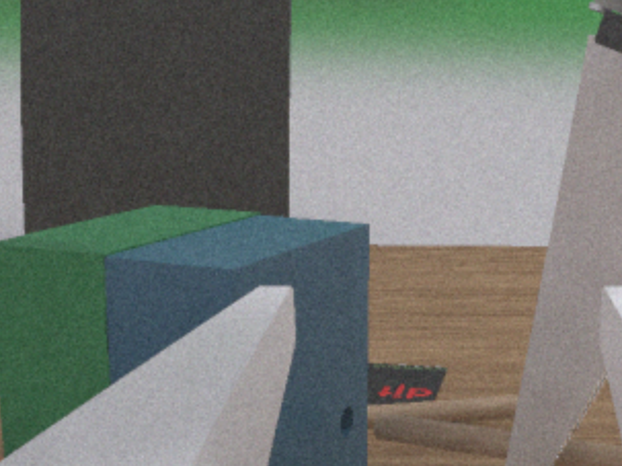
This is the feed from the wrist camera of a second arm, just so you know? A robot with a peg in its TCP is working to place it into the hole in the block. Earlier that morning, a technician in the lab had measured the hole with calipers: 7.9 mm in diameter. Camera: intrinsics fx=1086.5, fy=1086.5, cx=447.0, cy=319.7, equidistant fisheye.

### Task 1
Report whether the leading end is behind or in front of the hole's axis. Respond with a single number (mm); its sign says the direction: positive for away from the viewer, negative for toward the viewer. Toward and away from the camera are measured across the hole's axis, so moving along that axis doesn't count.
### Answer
+0.1
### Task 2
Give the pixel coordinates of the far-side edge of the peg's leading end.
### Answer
(384, 426)
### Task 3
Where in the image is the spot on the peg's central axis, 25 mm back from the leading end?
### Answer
(474, 440)
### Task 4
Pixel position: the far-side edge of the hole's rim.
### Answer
(352, 422)
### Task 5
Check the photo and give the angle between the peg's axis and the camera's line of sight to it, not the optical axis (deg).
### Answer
68°
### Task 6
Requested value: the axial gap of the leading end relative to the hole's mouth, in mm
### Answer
8.8 mm
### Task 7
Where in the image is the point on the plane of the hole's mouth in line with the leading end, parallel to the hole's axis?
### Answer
(347, 420)
